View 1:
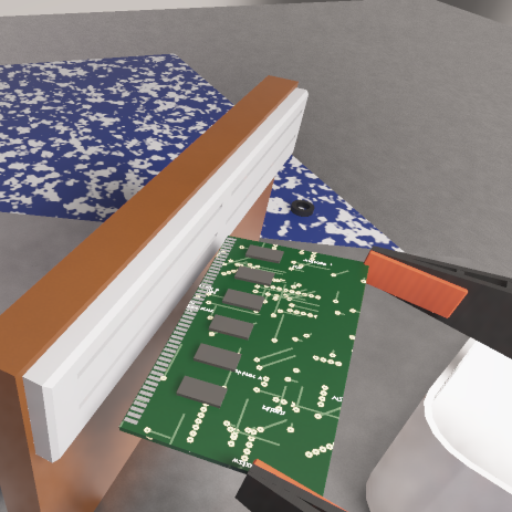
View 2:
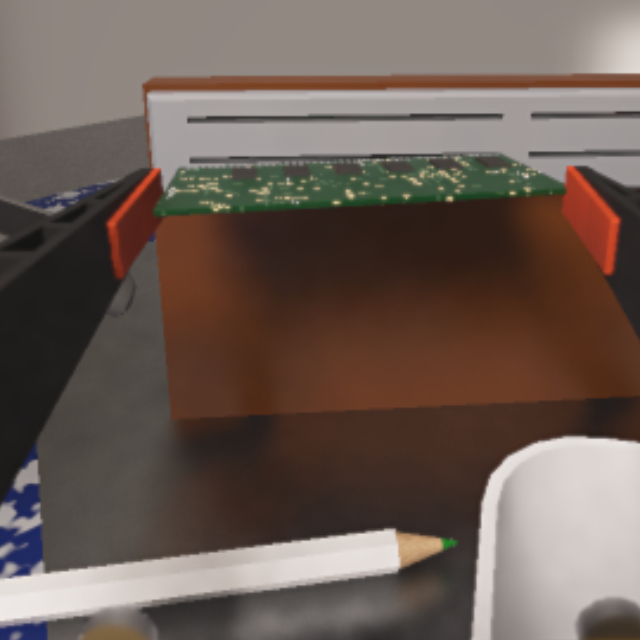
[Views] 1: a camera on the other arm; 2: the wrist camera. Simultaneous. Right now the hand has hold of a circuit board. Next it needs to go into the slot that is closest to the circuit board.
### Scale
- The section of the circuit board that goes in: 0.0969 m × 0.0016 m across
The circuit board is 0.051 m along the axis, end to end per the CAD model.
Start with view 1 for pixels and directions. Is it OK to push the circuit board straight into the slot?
Not yet. Tilt the circuit board's tail end 7° toward the bottom of the picture, pivoting on its leading end. Move the circuit board 0.15 cm away from the viewer. Then slide it straight in.
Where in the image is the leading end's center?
x=183, y=314
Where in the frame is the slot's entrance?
x=160, y=305
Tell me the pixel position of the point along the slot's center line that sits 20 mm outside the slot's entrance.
x=216, y=327
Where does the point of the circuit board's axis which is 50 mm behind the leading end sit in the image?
x=346, y=356
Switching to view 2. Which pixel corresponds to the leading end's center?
x=345, y=162
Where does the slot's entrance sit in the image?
x=348, y=158
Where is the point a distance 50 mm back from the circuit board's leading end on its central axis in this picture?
x=373, y=200
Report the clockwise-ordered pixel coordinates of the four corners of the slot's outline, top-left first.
x=196, y=157, x=494, y=152, x=494, y=158, x=197, y=164
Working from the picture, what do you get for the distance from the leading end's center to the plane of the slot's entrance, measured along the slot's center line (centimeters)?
0.88 cm
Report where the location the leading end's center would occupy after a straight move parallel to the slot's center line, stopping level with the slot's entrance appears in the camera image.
x=344, y=155
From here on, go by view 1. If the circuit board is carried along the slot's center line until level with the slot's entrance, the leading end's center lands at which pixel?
x=159, y=305
